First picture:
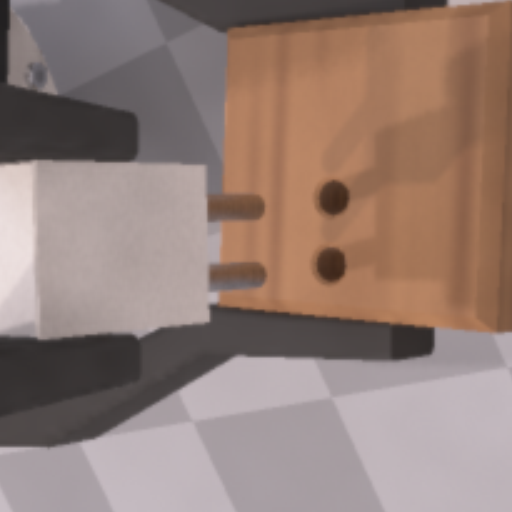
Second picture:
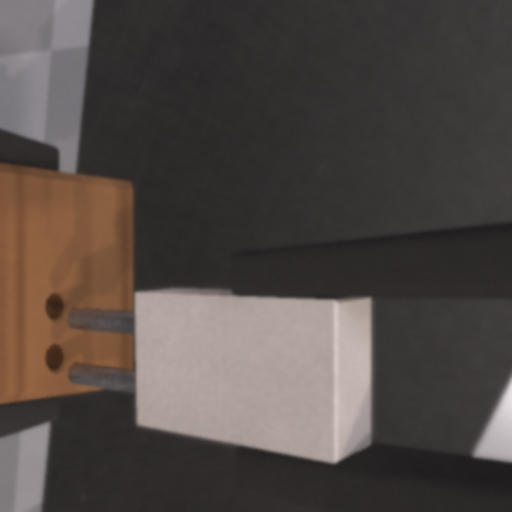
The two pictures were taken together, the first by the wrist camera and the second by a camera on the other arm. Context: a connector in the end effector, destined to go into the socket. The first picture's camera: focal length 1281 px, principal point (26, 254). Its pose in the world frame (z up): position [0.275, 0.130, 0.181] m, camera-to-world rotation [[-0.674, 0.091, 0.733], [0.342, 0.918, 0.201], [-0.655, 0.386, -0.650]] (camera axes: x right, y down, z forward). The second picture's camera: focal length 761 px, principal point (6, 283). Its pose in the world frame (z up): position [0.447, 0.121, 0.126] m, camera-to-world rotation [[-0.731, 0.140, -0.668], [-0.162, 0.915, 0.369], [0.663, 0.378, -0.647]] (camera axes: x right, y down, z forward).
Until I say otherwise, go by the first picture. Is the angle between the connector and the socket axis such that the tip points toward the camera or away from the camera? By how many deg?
away, 1 deg
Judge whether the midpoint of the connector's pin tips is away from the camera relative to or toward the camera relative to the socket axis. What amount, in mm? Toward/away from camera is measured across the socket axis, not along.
away, 4.9 mm
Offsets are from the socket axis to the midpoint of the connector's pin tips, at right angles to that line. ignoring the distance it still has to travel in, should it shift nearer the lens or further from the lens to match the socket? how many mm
nearer the lens, 4.9 mm
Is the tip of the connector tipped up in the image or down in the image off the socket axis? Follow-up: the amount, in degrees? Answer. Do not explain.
up, 1 deg
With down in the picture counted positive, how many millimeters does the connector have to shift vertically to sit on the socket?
-1.2 mm
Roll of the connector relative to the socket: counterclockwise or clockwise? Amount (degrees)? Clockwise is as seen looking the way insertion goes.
counterclockwise, 3 deg
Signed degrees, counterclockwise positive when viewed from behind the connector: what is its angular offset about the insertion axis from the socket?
+3
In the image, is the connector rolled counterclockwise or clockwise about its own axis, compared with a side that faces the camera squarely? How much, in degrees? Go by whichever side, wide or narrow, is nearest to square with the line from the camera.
clockwise, 1 deg
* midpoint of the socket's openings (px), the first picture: (330, 231)
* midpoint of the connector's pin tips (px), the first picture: (255, 241)
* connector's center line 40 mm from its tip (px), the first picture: (5, 250)
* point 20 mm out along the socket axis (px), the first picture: (224, 230)
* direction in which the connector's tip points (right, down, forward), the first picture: [0.73, -0.03, 0.68]
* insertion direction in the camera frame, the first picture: [0.74, -0.01, 0.68]
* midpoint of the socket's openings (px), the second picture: (56, 331)
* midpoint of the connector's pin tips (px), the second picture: (74, 345)
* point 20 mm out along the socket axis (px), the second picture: (161, 338)
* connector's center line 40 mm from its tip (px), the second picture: (353, 376)
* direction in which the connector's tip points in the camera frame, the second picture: [-0.68, -0.02, 0.73]
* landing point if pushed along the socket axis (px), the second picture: (35, 342)
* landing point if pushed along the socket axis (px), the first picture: (296, 241)
